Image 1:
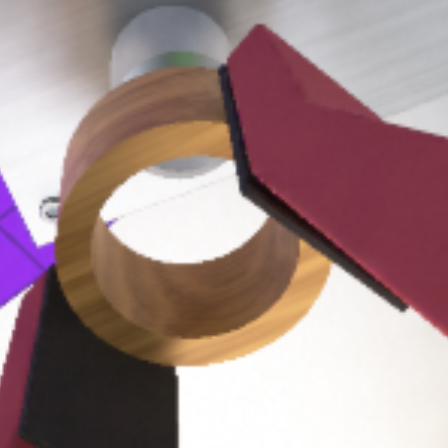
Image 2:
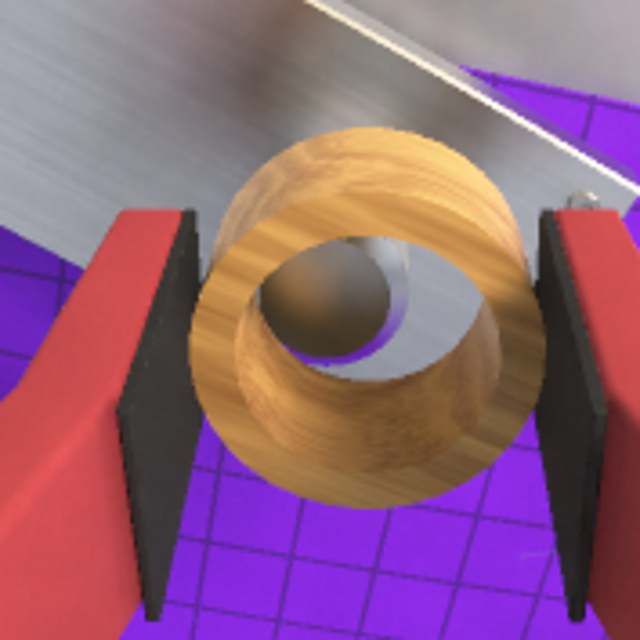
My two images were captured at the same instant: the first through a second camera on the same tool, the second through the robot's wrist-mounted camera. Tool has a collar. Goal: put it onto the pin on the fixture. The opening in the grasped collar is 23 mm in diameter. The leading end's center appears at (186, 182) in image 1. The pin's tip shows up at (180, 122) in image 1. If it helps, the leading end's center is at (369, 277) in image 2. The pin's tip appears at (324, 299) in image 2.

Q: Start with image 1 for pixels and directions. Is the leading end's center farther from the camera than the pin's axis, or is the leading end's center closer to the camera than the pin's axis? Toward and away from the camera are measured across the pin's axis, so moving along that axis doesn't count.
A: farther
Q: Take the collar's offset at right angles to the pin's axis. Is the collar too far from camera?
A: Yes
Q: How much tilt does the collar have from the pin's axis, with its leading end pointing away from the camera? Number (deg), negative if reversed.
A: 0.0
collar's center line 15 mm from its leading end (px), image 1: (194, 241)
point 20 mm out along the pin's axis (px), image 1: (191, 194)
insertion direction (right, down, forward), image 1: [-0.02, -0.35, 0.94]
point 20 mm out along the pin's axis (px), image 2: (315, 395)
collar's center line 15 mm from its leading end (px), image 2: (367, 347)
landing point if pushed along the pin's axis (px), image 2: (369, 260)
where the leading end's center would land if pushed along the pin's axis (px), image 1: (184, 168)
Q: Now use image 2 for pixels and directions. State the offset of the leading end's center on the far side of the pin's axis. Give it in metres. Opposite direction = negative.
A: -0.0046
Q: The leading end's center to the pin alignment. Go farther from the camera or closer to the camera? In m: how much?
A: farther, 0.0046 m
